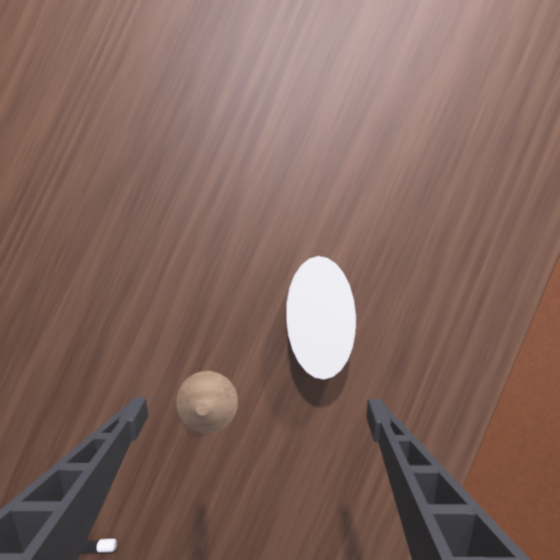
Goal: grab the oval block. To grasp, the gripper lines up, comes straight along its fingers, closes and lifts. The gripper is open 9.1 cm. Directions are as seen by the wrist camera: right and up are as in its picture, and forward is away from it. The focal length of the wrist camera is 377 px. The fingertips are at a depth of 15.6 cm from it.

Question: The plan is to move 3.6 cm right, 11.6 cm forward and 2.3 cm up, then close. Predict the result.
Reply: It's held firmly, and lifts cleanly.

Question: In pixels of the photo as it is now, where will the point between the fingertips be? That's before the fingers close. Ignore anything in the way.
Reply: [317, 322]
